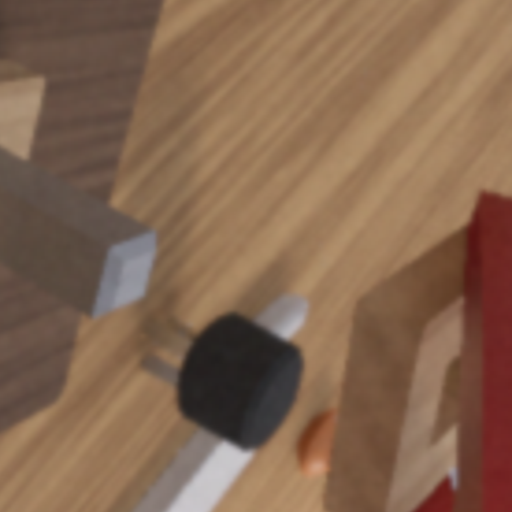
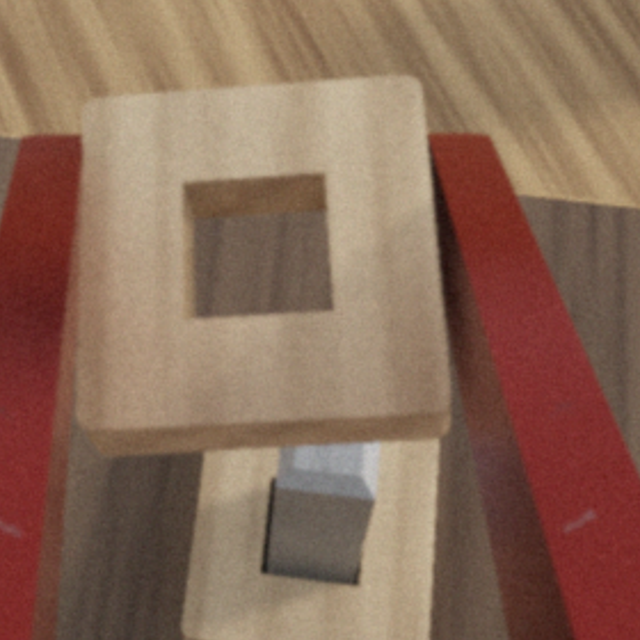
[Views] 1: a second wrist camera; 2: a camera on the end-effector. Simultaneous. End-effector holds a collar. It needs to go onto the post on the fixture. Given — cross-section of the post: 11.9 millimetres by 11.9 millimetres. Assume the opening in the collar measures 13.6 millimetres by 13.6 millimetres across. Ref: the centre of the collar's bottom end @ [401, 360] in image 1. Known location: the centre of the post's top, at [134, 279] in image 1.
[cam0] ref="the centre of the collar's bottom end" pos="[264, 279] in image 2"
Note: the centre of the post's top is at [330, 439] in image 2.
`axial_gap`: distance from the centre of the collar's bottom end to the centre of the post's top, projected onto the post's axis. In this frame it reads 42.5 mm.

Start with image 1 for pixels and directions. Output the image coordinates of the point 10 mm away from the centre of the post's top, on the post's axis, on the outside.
[187, 309]
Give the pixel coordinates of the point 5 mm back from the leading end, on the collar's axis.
[433, 374]
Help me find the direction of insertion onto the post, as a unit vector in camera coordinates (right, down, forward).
[-0.87, -0.43, 0.24]
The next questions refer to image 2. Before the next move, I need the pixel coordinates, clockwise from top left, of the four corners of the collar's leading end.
[99, 138], [420, 115], [451, 439], [94, 457]
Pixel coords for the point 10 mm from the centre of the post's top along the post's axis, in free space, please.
[336, 409]
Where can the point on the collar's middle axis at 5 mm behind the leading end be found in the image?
[259, 260]
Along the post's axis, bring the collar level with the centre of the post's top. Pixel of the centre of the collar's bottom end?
[254, 432]
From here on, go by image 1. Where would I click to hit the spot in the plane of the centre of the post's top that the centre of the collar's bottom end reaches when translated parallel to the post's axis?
[147, 226]
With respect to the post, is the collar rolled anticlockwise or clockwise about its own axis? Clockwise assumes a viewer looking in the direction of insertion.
anticlockwise
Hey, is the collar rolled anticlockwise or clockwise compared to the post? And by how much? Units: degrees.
8° anticlockwise
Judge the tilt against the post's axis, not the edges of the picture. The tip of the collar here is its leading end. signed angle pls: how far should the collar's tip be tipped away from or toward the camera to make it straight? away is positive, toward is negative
-8°
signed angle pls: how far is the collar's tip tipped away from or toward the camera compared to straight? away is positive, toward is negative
+8°
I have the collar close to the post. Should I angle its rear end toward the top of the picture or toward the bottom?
Bottom
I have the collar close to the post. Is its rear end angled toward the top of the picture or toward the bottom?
Top
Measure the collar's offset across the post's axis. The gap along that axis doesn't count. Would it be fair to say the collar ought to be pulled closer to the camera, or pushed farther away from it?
pushed
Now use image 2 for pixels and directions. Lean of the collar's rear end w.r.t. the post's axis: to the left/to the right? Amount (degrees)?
6° left
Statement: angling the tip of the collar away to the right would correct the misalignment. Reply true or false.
false
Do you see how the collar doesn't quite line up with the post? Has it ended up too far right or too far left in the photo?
It's ended up too far left.
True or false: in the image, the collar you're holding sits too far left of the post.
True
